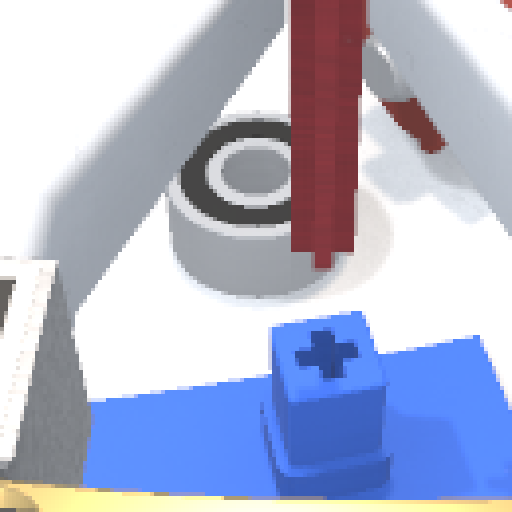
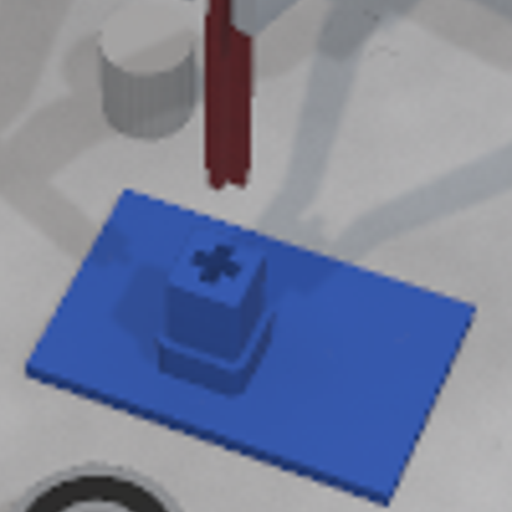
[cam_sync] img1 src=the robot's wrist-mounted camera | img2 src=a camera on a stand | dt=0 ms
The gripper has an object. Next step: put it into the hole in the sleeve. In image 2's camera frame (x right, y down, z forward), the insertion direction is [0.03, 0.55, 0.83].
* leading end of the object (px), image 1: (323, 246)
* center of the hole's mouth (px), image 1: (327, 354)
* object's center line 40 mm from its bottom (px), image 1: (326, 23)
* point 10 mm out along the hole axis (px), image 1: (328, 316)
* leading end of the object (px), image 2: (226, 174)
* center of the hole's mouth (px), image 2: (216, 264)
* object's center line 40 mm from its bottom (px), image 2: (229, 34)
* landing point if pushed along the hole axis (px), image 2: (224, 261)
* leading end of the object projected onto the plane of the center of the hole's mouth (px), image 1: (321, 361)
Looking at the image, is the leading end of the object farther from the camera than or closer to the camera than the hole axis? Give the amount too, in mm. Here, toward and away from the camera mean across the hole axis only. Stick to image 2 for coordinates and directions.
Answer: farther, 0.7 mm
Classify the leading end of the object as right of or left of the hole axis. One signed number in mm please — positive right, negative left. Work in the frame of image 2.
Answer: 1.7
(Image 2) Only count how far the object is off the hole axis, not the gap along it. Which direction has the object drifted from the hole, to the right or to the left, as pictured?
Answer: It has drifted to the right.
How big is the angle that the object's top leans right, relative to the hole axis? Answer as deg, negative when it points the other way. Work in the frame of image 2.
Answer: 0
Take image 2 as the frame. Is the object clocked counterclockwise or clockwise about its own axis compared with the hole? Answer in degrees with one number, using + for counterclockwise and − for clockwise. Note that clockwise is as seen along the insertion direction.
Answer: -14
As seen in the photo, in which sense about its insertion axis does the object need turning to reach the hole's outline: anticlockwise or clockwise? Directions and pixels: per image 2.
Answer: anticlockwise
